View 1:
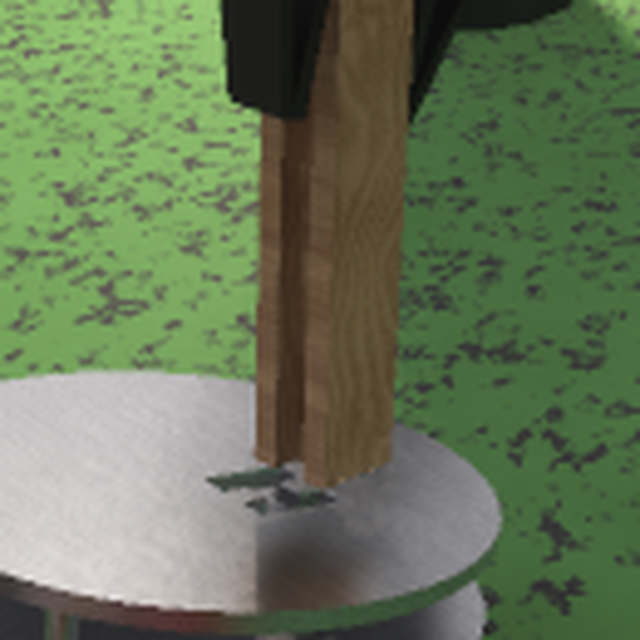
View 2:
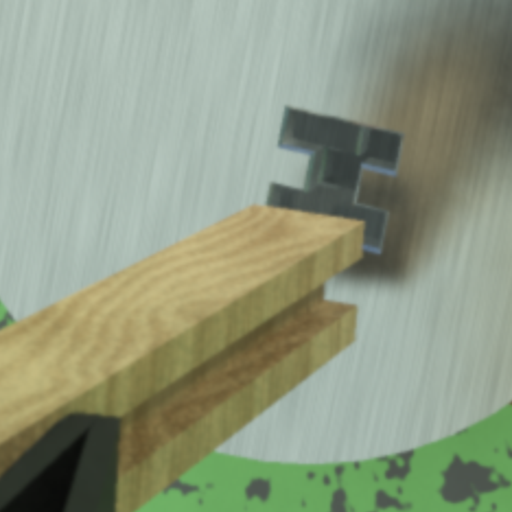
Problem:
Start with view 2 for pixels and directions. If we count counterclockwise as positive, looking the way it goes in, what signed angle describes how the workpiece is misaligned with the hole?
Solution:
7°
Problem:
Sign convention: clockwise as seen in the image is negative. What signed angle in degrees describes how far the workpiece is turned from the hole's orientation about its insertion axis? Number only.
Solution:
7
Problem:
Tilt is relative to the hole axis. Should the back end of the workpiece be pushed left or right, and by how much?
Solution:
Right, 6°
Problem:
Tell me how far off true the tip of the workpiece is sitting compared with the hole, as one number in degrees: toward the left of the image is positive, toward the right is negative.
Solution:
-6°
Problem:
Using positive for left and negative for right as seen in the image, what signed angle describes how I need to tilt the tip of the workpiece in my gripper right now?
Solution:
6°
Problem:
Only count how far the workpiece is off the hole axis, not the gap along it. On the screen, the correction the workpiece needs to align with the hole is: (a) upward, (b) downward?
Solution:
(a) upward
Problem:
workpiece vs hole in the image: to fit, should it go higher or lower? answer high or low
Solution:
high
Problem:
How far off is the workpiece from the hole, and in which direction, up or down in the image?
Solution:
10 mm down
